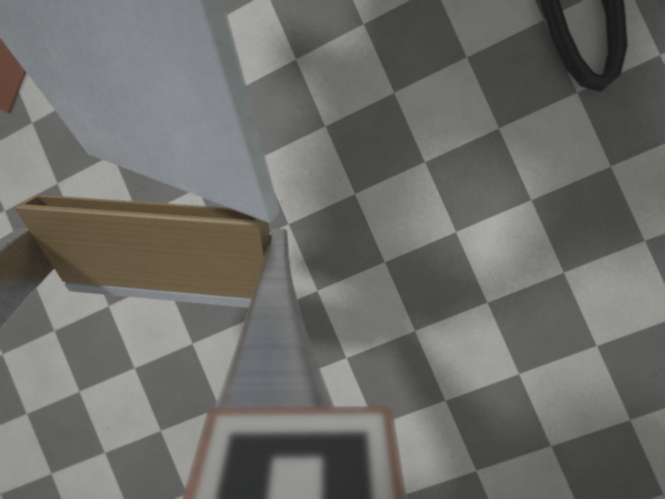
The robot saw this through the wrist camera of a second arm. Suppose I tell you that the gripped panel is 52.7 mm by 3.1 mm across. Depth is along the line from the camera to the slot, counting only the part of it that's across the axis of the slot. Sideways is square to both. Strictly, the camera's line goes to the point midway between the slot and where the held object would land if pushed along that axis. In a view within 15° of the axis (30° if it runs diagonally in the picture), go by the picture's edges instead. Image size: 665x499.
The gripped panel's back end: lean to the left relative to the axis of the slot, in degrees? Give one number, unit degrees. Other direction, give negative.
11
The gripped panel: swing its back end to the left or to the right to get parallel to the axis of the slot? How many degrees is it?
Right, 11°
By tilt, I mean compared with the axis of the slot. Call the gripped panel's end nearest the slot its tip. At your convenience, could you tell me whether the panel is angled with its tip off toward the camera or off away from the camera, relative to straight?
Away
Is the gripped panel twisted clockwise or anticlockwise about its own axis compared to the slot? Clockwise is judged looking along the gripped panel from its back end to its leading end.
Clockwise
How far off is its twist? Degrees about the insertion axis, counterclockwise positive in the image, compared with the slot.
-23
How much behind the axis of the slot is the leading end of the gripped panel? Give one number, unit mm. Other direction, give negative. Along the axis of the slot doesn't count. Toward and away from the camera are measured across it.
-5.4
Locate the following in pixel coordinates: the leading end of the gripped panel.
[172, 180]
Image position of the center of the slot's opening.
[140, 208]
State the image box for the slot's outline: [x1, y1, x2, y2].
[24, 196, 259, 220]
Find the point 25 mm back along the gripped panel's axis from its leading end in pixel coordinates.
[99, 48]
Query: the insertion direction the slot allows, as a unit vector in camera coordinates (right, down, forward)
[-0.02, 0.80, 0.60]
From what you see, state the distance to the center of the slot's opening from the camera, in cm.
8.5 cm
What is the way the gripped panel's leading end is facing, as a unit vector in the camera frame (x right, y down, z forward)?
[0.06, 0.64, 0.77]
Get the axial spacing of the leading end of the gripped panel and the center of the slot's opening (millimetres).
7.2 mm
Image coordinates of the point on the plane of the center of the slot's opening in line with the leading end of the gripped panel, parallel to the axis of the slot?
[181, 210]
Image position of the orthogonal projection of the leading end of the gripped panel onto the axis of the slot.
[129, 178]
